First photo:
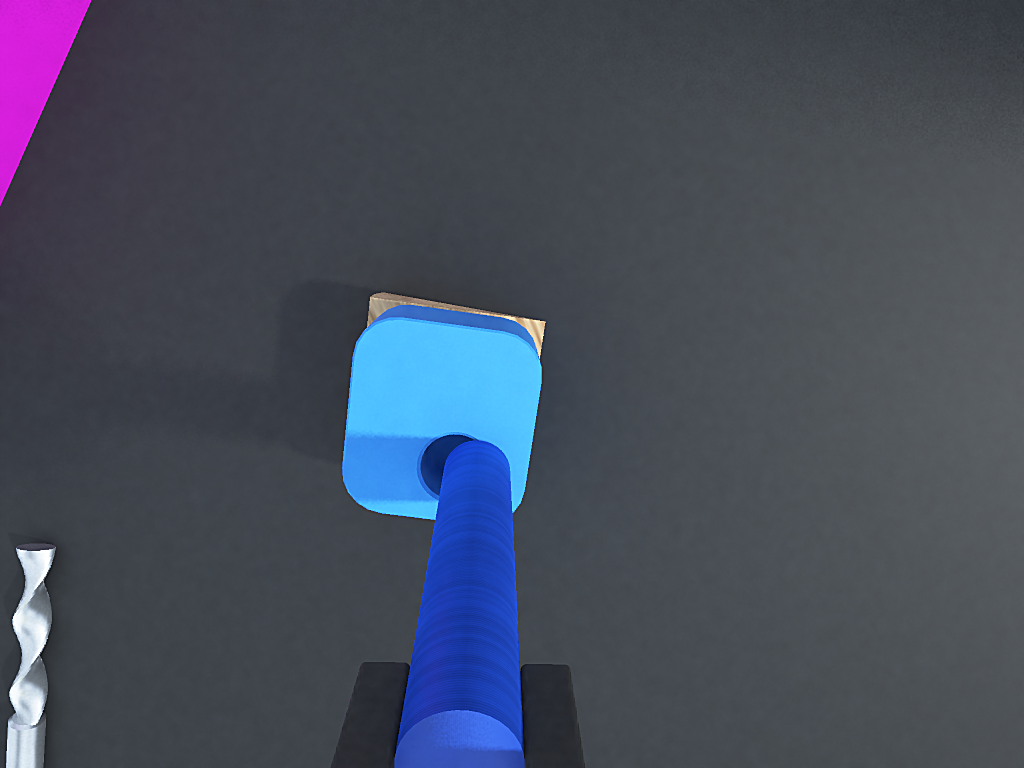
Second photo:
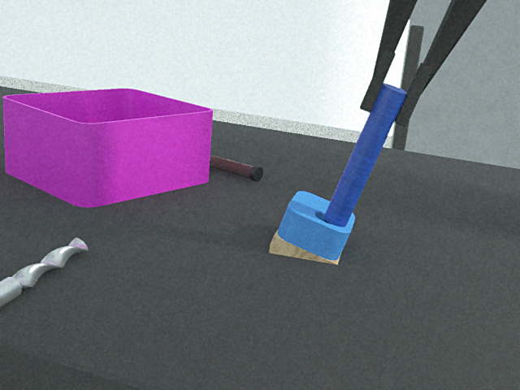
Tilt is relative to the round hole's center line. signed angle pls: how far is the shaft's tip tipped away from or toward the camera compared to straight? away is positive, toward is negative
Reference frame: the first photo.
-2°
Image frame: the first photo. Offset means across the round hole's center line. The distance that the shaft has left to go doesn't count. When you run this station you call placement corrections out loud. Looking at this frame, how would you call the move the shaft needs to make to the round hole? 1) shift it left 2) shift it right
1
